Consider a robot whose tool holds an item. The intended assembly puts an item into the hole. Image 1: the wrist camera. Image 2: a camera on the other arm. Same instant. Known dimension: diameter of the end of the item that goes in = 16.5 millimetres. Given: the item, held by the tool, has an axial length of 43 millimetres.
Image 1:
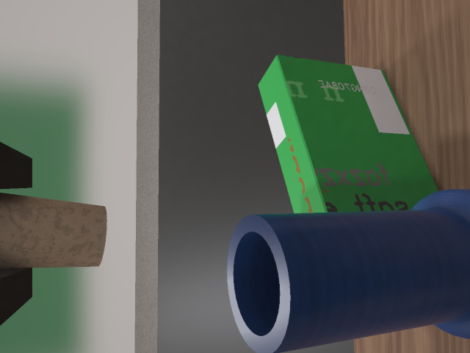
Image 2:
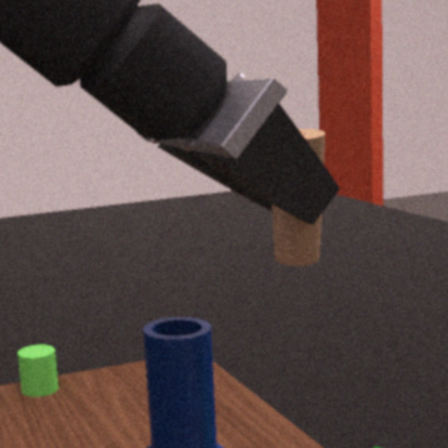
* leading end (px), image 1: [100, 236]
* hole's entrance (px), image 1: [254, 282]
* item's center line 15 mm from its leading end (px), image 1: [32, 232]
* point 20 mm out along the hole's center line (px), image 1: [136, 294]
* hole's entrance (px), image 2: [176, 327]
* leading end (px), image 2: [296, 258]
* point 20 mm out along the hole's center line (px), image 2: [173, 271]
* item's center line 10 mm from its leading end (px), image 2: [296, 230]
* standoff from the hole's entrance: 20 mm
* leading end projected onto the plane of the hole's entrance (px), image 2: [298, 313]
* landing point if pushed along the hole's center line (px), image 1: [179, 232]

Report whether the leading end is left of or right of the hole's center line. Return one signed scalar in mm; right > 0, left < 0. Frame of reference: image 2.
41

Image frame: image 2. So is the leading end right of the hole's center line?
yes

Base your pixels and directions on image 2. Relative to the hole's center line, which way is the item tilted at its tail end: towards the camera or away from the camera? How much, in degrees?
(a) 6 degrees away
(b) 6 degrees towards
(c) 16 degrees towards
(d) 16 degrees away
b

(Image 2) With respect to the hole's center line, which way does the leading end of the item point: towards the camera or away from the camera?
away

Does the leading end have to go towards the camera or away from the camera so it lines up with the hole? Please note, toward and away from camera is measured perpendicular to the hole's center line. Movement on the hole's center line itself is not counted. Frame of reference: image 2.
towards

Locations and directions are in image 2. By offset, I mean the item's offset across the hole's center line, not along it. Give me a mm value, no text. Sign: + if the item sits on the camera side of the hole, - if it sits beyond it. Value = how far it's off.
-13
